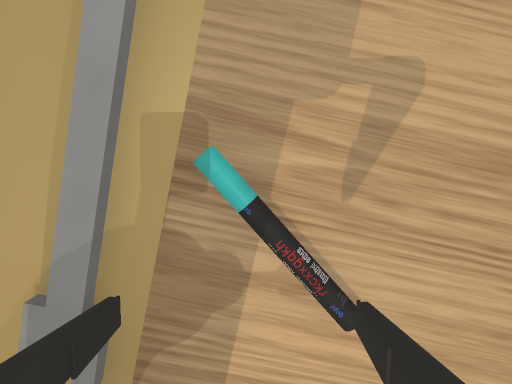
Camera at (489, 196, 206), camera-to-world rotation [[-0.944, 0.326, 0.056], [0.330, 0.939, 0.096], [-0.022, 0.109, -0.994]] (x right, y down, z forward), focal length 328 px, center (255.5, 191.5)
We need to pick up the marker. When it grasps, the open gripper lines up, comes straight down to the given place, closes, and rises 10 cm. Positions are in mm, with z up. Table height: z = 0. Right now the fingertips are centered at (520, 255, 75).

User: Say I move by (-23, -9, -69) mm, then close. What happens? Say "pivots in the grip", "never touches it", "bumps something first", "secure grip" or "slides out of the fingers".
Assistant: secure grip

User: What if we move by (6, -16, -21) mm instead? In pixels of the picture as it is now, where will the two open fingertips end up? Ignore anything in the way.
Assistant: (114, 263) and (320, 267)

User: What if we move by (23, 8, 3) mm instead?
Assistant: (75, 346) and (311, 352)

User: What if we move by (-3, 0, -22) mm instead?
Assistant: (146, 287) and (348, 290)

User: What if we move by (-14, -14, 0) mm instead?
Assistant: (139, 269) and (377, 274)
